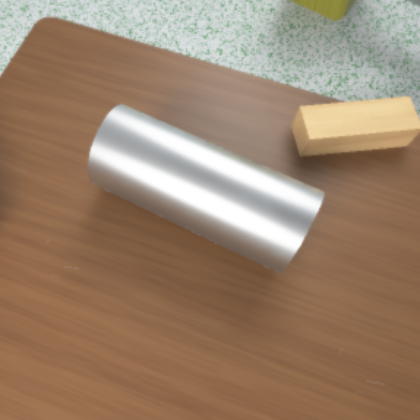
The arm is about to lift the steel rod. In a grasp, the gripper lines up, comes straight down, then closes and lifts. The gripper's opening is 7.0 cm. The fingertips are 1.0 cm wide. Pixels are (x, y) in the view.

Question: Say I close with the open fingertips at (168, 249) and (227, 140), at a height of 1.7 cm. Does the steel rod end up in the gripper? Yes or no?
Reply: Yes
